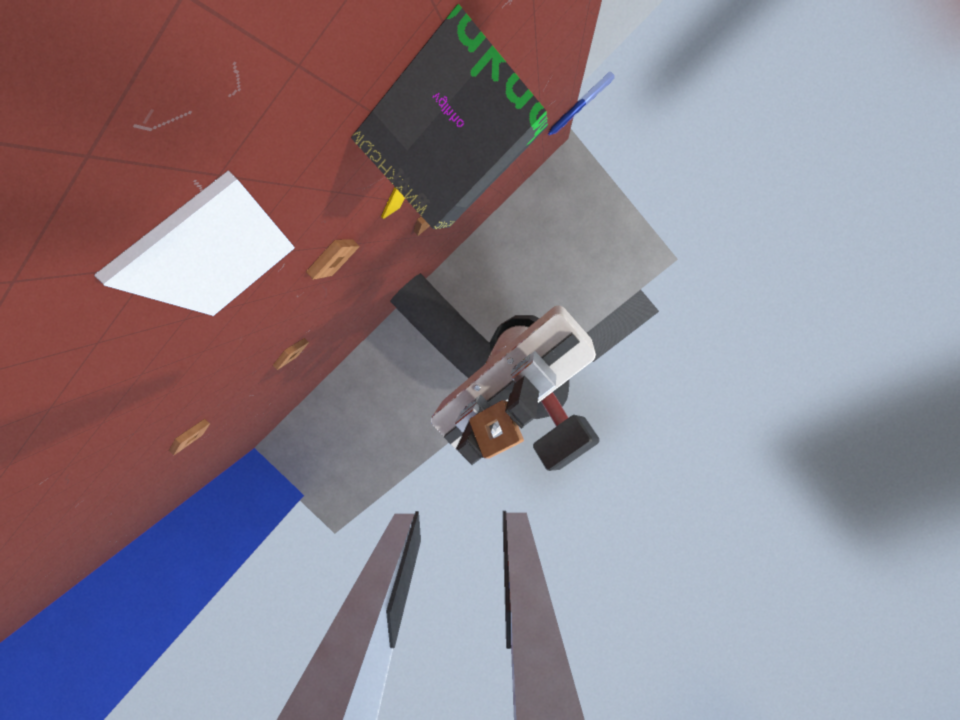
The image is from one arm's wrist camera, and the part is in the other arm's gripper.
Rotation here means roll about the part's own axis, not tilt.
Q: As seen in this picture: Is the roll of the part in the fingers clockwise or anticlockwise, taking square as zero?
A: clockwise
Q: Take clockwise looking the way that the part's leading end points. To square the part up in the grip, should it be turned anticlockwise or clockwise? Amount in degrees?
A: clockwise, 9°
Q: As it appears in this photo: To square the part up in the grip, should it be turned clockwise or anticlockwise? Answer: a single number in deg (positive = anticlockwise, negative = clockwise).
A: 9
